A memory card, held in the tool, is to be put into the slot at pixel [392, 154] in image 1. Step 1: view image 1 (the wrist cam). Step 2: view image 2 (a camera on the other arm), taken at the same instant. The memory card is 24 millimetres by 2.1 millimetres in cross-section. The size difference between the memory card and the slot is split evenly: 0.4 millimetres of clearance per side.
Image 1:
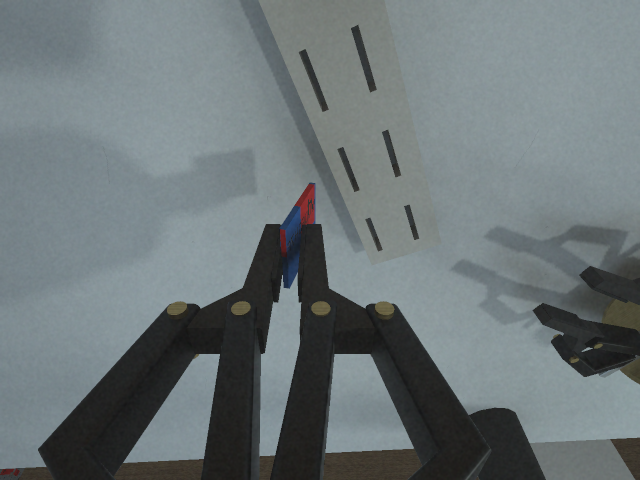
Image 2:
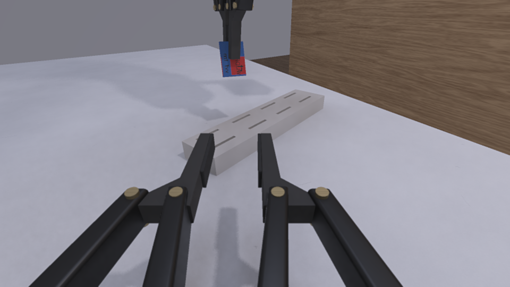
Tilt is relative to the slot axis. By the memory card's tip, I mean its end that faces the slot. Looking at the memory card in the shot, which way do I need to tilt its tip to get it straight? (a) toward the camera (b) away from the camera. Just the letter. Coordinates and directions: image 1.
a
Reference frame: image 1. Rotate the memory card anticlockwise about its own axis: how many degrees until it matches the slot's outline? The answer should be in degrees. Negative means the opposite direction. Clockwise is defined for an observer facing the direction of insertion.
22
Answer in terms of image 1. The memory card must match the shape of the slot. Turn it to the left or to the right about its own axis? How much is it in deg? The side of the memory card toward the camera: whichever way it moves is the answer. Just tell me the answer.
22° left
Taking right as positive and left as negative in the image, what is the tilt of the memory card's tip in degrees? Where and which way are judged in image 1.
15°
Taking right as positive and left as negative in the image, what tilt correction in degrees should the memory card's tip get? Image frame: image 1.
-15°
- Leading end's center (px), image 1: (312,210)
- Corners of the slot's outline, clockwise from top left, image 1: (381,131), (388,129), (401,175), (395,177)
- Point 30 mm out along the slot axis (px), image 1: (406,188)
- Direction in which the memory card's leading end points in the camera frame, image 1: [0.26, -0.56, 0.79]
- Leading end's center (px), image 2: (234,76)
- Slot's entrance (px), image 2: (257,124)
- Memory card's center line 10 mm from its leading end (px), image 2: (233,65)
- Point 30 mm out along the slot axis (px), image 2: (257,93)
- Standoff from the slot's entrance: 37.1 mm
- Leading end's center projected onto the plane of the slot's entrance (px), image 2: (237,111)
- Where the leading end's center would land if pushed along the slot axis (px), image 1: (311,165)
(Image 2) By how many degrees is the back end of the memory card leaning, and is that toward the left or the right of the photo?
3°, toward the left.
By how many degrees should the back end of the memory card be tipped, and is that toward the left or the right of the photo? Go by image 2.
3°, toward the right.
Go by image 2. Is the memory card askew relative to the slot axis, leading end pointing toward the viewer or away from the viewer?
Toward
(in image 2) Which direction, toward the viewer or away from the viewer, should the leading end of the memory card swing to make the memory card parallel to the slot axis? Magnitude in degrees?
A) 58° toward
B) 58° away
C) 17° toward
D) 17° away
D
